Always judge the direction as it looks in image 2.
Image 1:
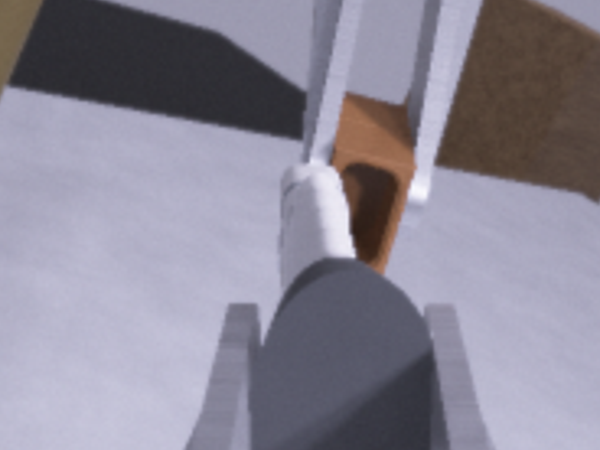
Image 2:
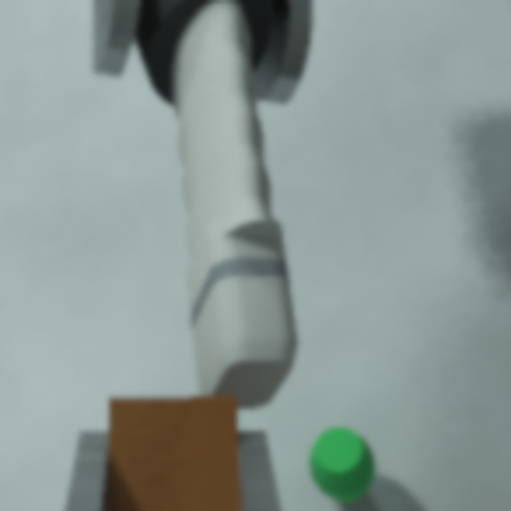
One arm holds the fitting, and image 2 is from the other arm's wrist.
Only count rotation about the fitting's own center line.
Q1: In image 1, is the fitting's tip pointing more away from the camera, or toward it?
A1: away
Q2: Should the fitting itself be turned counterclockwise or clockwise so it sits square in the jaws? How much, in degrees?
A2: 4° clockwise
